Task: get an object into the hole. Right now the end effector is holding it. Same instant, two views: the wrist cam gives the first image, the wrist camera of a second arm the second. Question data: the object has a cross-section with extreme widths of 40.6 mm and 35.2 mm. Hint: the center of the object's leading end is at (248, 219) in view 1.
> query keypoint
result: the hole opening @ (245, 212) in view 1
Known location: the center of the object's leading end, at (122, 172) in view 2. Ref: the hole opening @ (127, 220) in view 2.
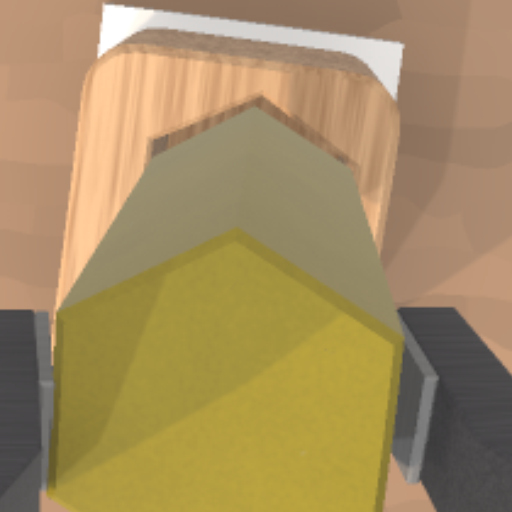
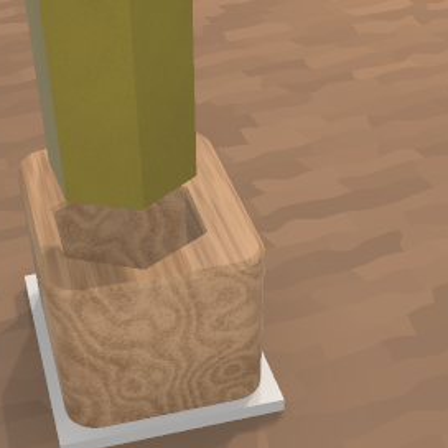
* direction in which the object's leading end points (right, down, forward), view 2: [0.01, 0.70, 0.71]
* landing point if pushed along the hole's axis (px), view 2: (127, 225)
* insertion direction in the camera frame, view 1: [0.24, -0.11, 0.96]
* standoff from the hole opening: 17.1 mm
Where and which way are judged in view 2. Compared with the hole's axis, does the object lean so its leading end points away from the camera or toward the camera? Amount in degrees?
0.2 degrees away
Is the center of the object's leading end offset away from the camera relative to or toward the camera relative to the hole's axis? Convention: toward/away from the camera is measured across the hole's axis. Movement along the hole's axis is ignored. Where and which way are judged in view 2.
toward
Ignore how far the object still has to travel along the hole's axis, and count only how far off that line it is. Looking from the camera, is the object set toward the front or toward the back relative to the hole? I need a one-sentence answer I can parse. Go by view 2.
It is set toward the front.
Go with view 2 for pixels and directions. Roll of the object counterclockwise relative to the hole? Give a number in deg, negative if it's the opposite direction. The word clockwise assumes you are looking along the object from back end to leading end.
4.7
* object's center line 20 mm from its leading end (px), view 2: (116, 103)
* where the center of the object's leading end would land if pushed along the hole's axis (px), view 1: (249, 200)
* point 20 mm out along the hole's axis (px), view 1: (243, 235)
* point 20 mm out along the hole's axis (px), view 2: (121, 157)
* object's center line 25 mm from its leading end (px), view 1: (244, 250)
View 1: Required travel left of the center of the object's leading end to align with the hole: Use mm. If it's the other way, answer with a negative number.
0.7
